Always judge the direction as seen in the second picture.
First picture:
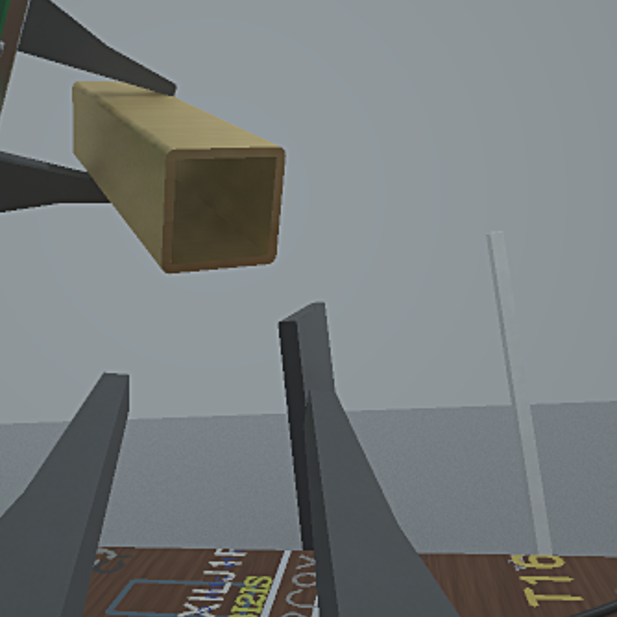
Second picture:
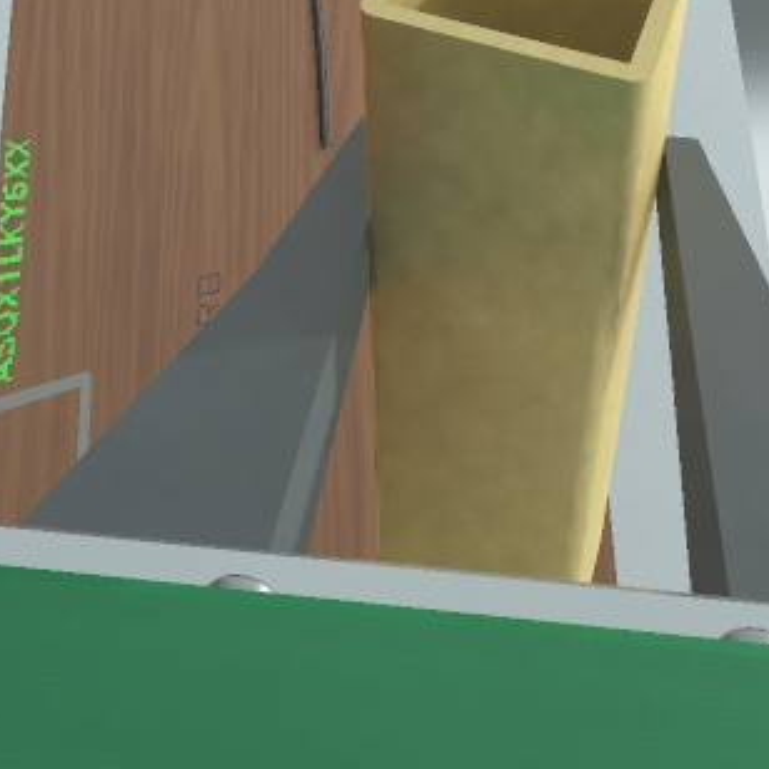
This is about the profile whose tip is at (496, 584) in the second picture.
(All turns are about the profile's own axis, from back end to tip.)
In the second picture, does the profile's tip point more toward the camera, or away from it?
away

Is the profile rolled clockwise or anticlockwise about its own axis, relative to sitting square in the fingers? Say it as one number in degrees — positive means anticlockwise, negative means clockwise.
-15.4

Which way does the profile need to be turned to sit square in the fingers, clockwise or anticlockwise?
anticlockwise
